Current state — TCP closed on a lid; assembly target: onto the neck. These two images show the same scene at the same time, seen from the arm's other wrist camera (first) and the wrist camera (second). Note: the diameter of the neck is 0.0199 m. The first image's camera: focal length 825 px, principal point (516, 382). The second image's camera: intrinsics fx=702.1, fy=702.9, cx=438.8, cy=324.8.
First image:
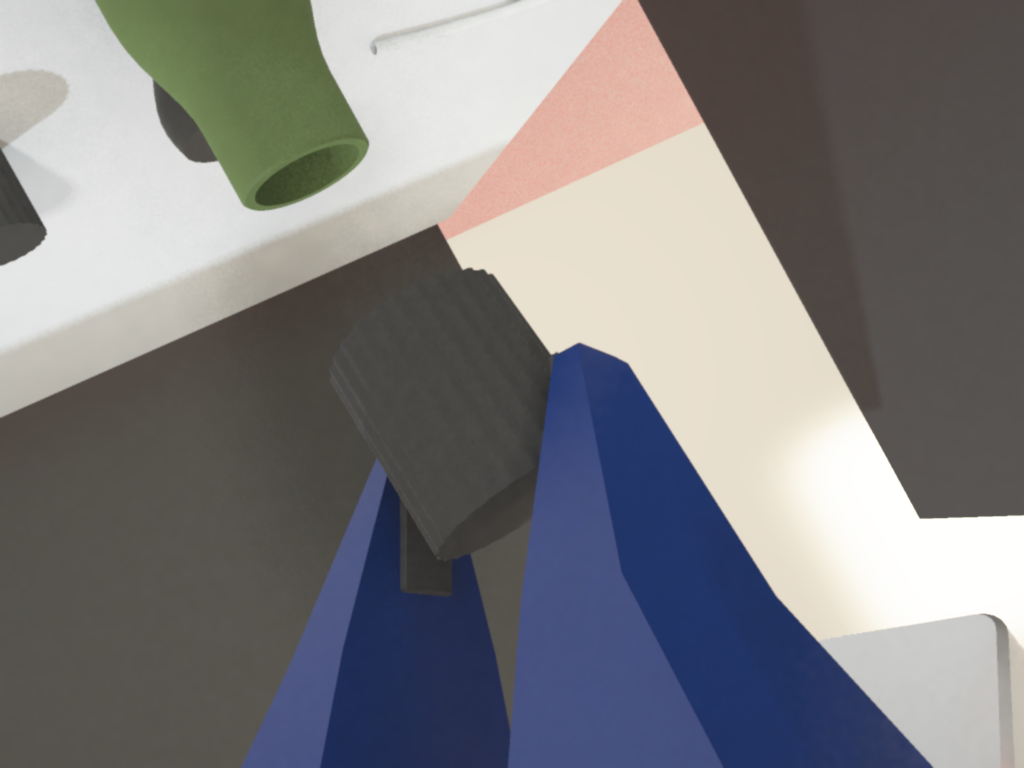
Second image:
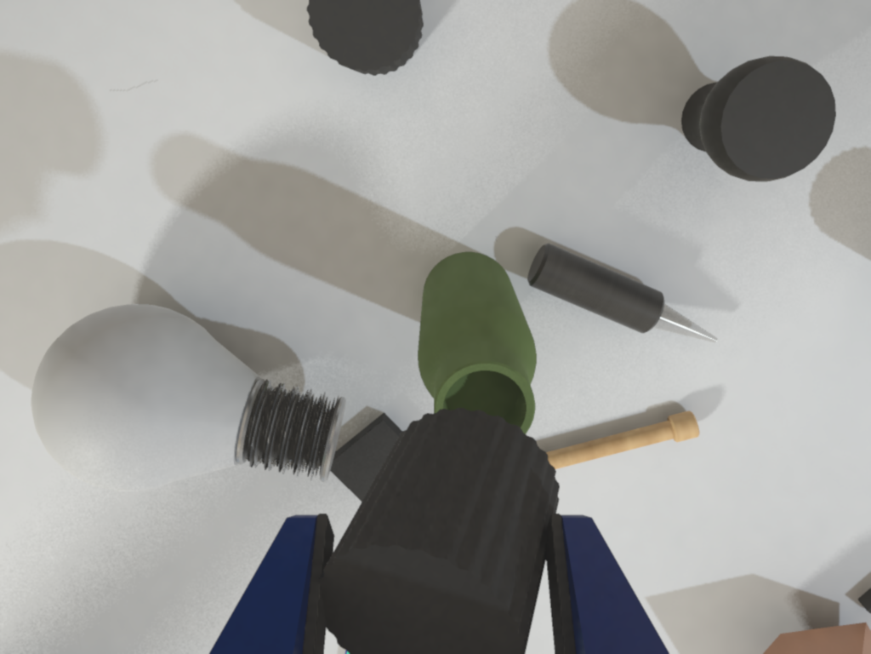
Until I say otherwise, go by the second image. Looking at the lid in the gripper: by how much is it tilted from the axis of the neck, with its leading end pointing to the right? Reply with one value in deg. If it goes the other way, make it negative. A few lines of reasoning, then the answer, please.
Leading end at (473, 479)
20 mm back along its center line: (436, 576)
If it were straight, that would be at (480, 557)
The difference has a component of 47.3 px to the left
At about 7.54 px/mm, that's 47.3 / 7.54 = 6.3 mm
Its rear end leans asin(6.3 / 20) = 18° that way, so its leading end points to the right
Final answer: 18
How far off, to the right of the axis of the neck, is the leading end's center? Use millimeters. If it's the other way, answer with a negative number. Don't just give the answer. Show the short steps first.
Leading end at (473, 479), neck at (484, 409)
Gap along the axis ≈ 27.3 mm
Pushed straight on, it lands at (466, 407)
Its miss has a component of 17.4 px to the left
Scale that way ≈ 5.13 px/mm
Offset = 17.4 / 5.13 = 3.4 mm
Final answer: -3.4
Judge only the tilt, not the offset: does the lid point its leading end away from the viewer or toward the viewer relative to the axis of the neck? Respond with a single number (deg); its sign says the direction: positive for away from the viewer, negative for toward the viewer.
-9
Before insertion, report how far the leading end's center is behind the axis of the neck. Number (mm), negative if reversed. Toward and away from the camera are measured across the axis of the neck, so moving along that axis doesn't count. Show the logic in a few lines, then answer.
The second image: leading end at (473, 479), neck at (484, 409)
The first image: leading end at (417, 334), neck at (308, 175)
Let g be the gap along the axis, d the offset away from the second image's camera, and s the offset to the right in the second image
s ≈ -3.4 mm
In the second image it looks 10.6 mm out along the axis: 0.42 g + 0.91 d + 0.03 s = 10.6
In the first image it looks 25.4 mm out along the axis: 0.95 g - 0.18 d + 0.24 s = 25.4
Solving: g = 27.4 mm, d = -0.9 mm
Final answer: -0.9
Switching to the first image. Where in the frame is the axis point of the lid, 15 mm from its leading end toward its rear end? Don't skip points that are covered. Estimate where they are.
(473, 419)
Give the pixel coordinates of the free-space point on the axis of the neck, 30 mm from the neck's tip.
(410, 361)
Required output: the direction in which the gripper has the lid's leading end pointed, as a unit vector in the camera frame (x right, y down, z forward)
[-0.54, -0.78, 0.32]
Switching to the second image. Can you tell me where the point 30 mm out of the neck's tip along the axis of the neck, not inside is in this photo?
(496, 490)
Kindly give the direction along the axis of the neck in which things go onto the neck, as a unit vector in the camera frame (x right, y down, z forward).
[0.00, -0.30, 0.95]
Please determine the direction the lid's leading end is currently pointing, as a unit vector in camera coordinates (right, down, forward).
[0.29, -0.47, 0.84]
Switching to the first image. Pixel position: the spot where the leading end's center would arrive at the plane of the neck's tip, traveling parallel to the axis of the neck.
(322, 162)
